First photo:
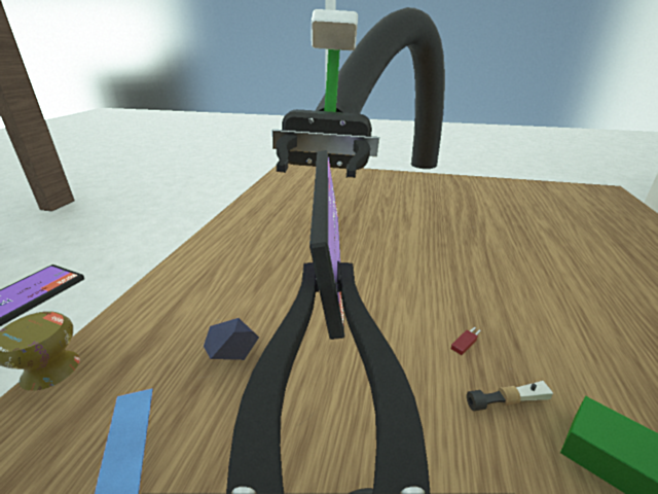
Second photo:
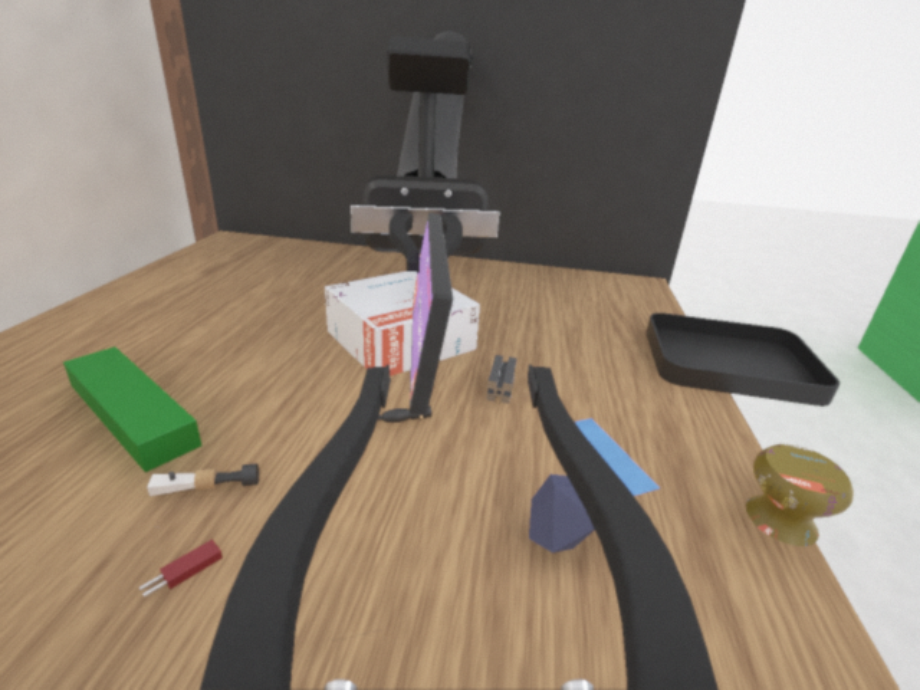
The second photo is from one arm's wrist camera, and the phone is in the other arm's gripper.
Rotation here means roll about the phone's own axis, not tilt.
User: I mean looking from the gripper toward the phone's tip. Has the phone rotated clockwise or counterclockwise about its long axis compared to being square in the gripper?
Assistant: counterclockwise

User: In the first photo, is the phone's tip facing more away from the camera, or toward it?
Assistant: away

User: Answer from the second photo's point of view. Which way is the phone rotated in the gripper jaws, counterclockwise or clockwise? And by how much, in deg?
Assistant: clockwise, 9 degrees

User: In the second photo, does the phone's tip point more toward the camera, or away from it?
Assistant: toward

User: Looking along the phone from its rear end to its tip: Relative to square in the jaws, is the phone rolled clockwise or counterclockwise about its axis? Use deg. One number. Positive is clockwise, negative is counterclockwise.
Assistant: -9
